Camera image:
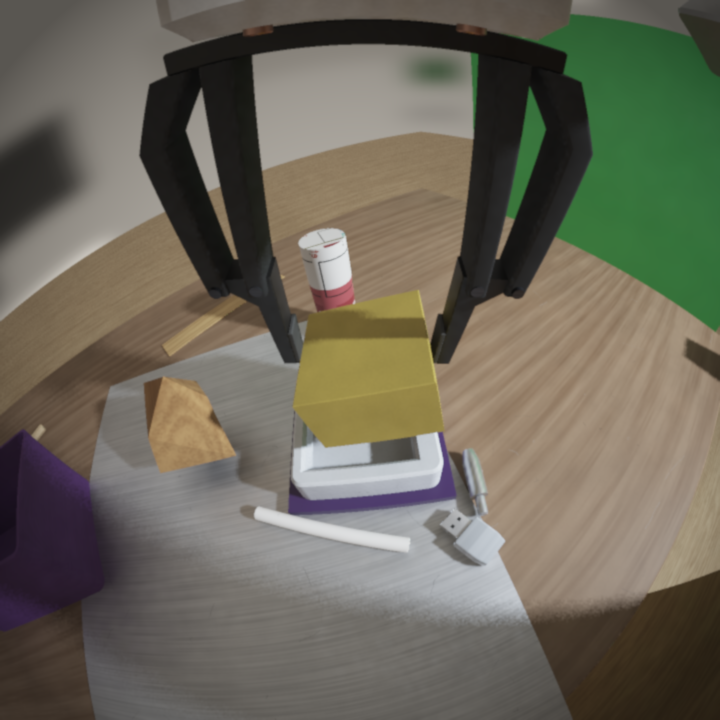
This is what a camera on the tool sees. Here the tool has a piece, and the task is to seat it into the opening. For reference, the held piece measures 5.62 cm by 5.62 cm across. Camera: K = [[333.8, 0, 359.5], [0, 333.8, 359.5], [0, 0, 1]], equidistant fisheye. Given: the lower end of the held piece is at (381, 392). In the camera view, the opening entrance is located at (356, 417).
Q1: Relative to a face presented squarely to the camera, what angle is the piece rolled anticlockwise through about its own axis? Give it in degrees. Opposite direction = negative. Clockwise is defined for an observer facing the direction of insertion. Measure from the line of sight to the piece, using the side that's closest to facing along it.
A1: -16
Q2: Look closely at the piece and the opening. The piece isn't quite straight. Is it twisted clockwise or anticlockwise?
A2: clockwise
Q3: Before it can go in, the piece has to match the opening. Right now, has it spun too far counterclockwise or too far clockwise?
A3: clockwise
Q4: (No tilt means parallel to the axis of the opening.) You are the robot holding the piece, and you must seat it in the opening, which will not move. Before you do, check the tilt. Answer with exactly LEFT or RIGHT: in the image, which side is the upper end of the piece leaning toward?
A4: LEFT
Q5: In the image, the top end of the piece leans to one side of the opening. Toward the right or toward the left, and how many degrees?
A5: Toward the left, 10°
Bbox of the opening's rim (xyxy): [304, 372, 416, 468]
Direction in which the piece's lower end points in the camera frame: [0.28, 0.65, 0.71]
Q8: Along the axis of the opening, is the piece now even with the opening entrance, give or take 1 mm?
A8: No
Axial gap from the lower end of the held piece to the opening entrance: 18.8 mm
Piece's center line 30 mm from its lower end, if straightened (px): (376, 349)
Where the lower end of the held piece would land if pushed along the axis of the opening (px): (384, 412)
